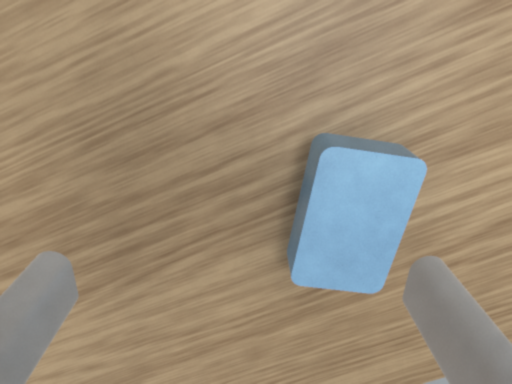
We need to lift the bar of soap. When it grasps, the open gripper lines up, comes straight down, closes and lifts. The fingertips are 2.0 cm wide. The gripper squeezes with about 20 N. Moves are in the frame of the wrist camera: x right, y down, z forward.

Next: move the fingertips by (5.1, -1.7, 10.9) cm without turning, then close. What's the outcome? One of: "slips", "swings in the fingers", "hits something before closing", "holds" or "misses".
holds

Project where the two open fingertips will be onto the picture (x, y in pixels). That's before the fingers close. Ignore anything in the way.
(252, 205) and (413, 208)

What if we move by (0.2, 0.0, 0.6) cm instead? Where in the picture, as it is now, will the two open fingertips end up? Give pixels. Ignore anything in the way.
(94, 272) and (403, 275)

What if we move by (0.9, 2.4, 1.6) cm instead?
(127, 335) and (412, 337)
